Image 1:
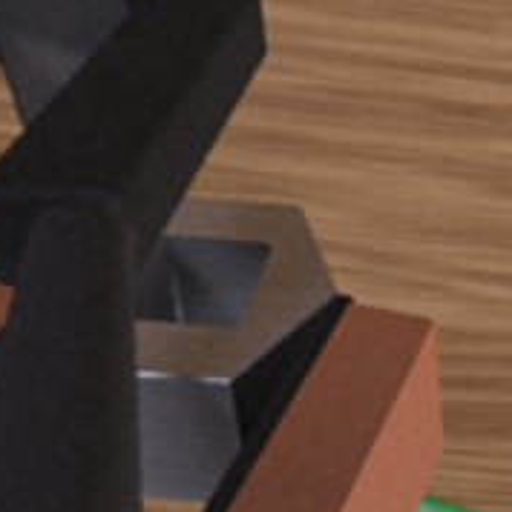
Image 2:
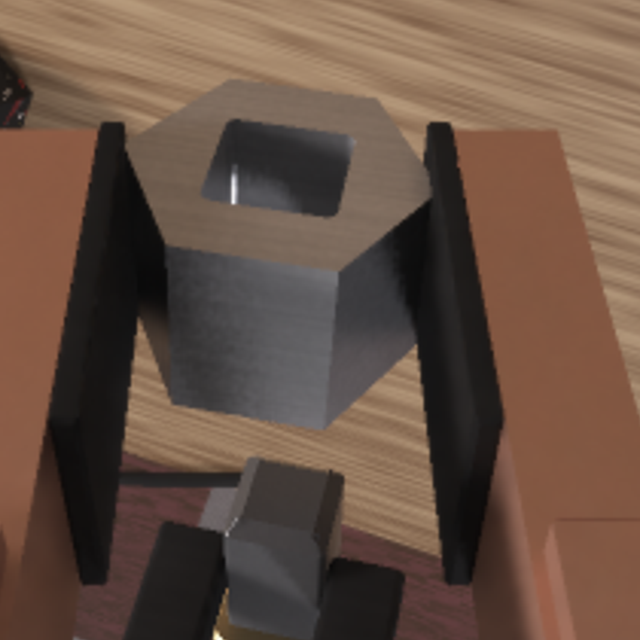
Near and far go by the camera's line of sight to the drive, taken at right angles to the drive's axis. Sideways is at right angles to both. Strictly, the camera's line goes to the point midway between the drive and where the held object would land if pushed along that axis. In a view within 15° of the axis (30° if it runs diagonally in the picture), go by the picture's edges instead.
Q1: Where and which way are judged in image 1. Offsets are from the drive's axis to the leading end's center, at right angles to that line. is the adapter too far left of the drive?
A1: no

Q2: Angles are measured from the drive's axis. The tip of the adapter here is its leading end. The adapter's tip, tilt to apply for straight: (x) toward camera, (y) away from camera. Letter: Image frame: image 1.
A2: y

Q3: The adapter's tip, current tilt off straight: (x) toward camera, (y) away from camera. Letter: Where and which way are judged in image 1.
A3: x

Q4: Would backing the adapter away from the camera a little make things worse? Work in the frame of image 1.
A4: Yes

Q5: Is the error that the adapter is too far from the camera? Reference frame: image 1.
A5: Yes

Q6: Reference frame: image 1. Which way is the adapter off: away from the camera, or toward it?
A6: away
